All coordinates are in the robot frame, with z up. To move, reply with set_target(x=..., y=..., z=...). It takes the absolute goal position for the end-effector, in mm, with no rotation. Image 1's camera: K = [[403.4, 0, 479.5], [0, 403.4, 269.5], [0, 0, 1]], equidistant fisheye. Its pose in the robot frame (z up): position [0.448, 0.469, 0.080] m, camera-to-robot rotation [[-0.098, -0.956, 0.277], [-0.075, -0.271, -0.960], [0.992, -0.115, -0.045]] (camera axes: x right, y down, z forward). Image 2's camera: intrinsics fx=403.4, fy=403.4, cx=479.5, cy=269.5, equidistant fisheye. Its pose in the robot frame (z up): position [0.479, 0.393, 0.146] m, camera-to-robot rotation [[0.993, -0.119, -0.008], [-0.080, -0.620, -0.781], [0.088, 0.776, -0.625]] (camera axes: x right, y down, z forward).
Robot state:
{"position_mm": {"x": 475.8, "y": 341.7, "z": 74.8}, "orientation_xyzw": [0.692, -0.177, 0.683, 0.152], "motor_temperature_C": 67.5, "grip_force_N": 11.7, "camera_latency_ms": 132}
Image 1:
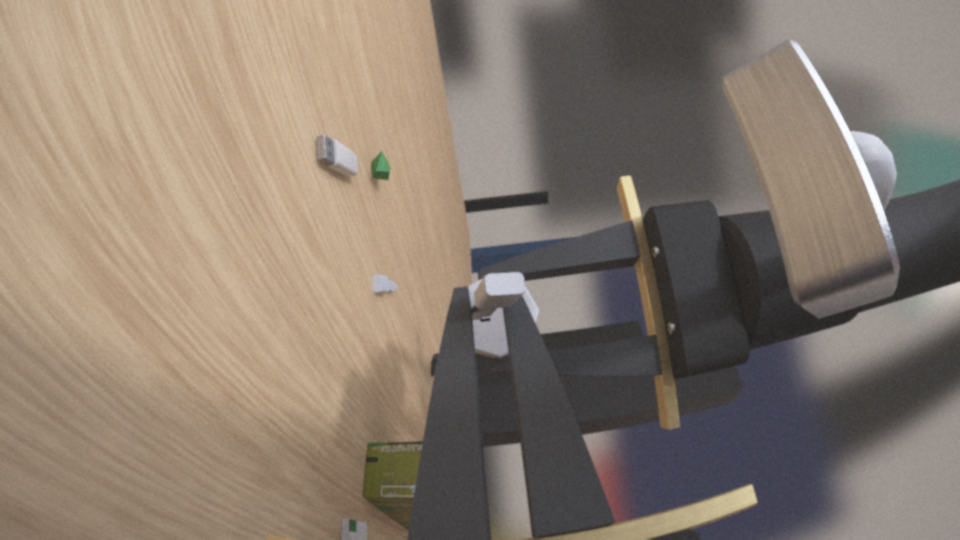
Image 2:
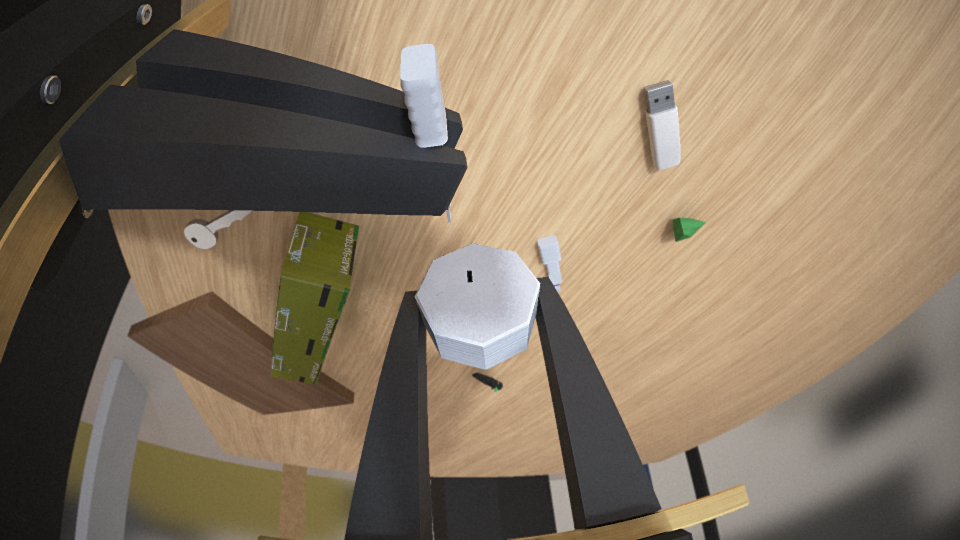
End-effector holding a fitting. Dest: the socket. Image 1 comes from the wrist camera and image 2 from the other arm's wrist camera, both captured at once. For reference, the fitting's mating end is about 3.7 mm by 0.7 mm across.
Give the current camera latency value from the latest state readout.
132 ms
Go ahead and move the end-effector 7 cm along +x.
set_target(x=545.8, y=341.7, z=74.8)
